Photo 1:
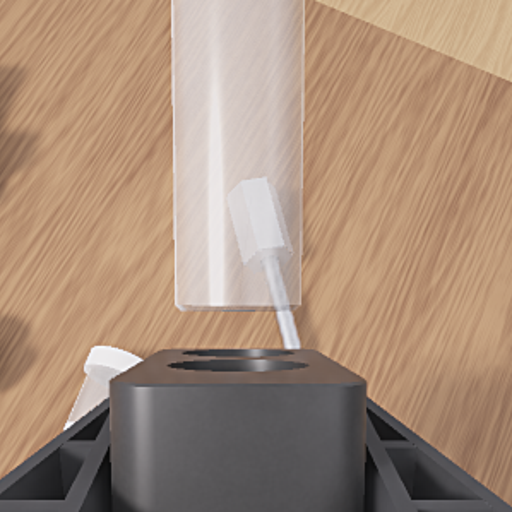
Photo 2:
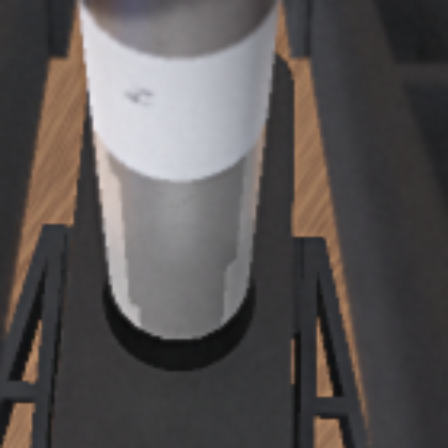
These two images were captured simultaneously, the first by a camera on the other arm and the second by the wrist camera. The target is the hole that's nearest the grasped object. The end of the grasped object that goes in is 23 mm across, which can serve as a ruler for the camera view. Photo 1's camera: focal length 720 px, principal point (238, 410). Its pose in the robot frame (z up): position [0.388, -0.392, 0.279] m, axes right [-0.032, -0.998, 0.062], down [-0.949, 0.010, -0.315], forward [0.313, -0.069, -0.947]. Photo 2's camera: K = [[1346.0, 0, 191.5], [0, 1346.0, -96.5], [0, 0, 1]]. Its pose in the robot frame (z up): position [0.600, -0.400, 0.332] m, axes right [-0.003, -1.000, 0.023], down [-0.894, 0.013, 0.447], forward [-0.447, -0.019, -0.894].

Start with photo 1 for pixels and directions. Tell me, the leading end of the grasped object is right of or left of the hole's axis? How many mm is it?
0.0 mm

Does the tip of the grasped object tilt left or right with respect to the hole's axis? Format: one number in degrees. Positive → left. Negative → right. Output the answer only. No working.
0

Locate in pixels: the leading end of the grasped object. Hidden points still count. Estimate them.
(238, 310)

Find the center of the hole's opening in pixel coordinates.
(238, 364)

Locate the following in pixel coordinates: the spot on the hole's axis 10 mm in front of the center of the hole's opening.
(238, 310)

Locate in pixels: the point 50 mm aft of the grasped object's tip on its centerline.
(238, 17)

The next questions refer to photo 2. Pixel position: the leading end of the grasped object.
(179, 272)

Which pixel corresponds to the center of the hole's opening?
(179, 294)

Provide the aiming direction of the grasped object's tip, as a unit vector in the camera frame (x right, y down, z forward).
[-0.01, 0.60, 0.80]

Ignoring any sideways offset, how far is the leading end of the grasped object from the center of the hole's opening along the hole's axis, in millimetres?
9.9 mm

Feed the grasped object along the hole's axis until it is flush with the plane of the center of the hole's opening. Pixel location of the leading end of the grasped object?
(179, 294)

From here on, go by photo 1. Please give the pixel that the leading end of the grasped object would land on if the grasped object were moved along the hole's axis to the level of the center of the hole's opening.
(238, 364)

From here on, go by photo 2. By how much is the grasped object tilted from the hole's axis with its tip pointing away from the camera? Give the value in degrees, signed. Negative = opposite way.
0
